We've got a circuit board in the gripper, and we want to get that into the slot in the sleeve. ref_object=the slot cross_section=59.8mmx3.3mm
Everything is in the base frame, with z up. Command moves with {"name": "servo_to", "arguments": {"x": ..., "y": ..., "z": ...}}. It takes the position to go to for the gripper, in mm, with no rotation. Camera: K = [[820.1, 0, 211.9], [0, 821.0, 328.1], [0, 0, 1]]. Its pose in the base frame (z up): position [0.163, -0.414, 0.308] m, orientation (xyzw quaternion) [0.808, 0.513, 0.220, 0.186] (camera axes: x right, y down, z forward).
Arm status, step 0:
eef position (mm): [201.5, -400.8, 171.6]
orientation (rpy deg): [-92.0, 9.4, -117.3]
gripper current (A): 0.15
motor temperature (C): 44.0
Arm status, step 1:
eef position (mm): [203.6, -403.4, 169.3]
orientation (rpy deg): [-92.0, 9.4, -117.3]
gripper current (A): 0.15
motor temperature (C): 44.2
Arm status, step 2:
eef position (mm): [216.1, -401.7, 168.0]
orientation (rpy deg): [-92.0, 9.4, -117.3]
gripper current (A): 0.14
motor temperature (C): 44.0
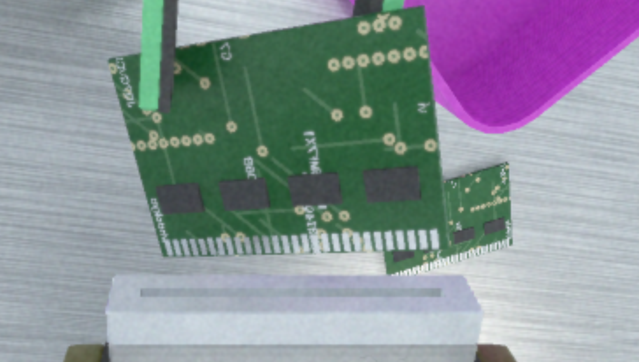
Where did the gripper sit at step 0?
[201.5, -400.8, 171.6]
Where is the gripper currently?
[216.1, -401.7, 168.0]
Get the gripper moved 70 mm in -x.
{"name": "servo_to", "arguments": {"x": 146.1, "y": -401.7, "z": 168.0}}
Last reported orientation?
[-92.0, 9.4, -117.3]
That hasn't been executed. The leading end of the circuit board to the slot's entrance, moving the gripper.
{"name": "servo_to", "arguments": {"x": 224.5, "y": -405.1, "z": 167.6}}
